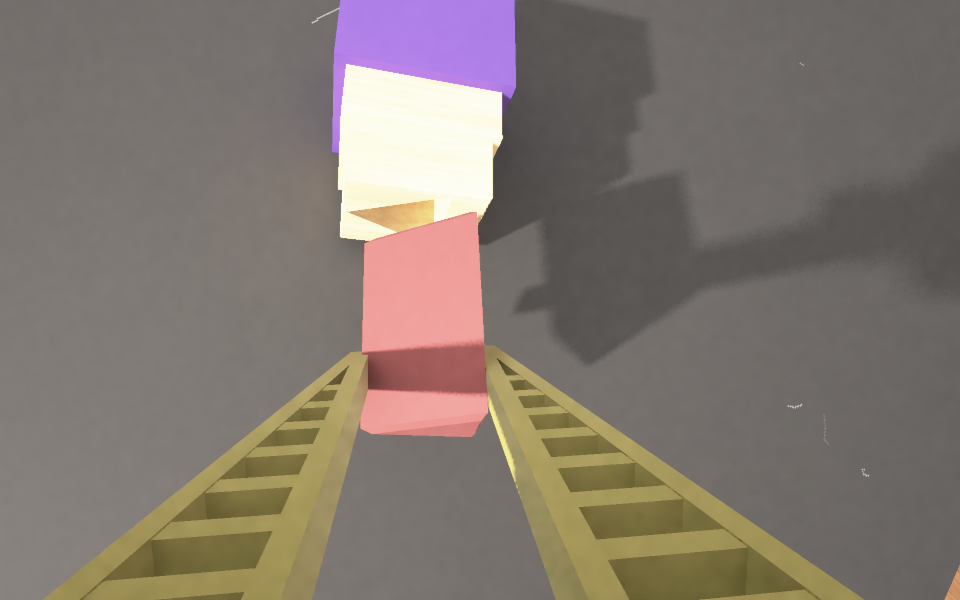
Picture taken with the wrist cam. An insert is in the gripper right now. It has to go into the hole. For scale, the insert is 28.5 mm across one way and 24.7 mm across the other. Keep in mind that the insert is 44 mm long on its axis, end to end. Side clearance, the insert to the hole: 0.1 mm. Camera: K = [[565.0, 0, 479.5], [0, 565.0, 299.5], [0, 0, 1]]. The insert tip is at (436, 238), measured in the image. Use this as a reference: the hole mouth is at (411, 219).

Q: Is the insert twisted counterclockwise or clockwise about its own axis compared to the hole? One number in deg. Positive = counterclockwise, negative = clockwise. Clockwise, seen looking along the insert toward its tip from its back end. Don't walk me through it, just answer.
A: +10
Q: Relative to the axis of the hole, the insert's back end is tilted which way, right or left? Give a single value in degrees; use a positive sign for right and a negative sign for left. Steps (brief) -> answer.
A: Tip at (436, 238)
30 mm back along its center line: (439, 364)
If it were straight, that would be at (432, 364)
The difference has a component of 7.9 px right
At about 4.7 px/mm, that's 7.9 / 4.7 = 1.7 mm
Its back end leans asin(1.7 / 30) = 3° that way, so its tip points left
Final answer: +3
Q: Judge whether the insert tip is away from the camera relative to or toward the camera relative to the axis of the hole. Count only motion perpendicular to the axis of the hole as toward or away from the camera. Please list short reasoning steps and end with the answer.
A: Tip at (436, 238), hole at (411, 219)
Gap along the axis ≈ 12.6 mm
Pushed straight in, it lands at (438, 190)
Its miss has a component of 30.6 px toward the camera
Scale that way ≈ 1.99 px/mm
Offset = 30.6 / 1.99 = 15.4 mm
Final answer: Toward
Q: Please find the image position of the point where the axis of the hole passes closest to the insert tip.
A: (408, 263)
